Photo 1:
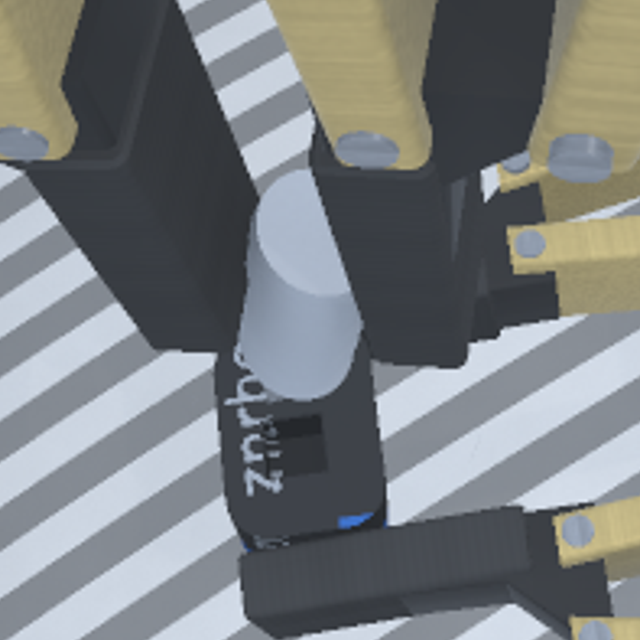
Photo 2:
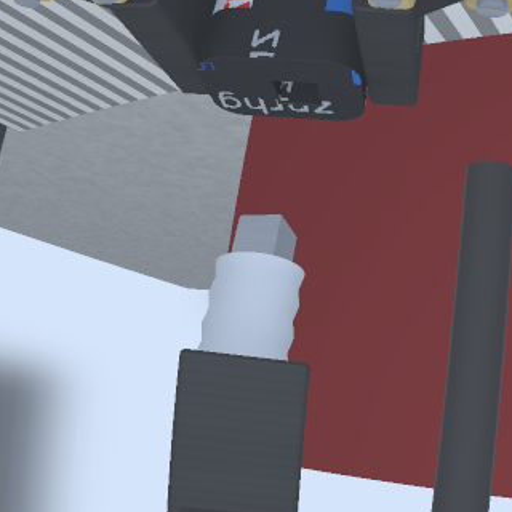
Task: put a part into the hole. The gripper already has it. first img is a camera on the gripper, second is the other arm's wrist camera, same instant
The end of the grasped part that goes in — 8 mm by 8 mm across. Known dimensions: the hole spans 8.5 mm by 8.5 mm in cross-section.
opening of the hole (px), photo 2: (297, 93)
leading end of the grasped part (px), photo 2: (269, 225)

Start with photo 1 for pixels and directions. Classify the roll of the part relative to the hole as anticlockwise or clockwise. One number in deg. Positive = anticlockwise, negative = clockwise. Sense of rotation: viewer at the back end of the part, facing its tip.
+12.0

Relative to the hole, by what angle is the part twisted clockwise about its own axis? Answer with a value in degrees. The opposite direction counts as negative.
-12.0
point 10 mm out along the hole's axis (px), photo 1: (287, 421)
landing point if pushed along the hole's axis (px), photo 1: (306, 441)
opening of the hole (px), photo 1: (293, 445)

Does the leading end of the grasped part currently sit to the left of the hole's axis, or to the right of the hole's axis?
right

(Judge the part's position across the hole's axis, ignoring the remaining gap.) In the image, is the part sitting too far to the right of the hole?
Yes
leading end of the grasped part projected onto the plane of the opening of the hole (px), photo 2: (294, 89)
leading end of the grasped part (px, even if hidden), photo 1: (289, 366)
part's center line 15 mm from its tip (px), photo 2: (252, 303)
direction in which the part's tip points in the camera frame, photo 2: [0.09, -0.91, 0.41]
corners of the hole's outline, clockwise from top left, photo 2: (272, 81), (315, 84), (321, 105), (279, 103)
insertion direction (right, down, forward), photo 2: [0.09, -0.96, 0.25]

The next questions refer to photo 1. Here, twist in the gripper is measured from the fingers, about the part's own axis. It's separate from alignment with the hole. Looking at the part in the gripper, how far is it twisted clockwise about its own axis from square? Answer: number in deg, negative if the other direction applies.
-27.2
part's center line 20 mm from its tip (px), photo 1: (304, 293)
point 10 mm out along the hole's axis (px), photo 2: (288, 139)

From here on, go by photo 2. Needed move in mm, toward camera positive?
-1.7 mm
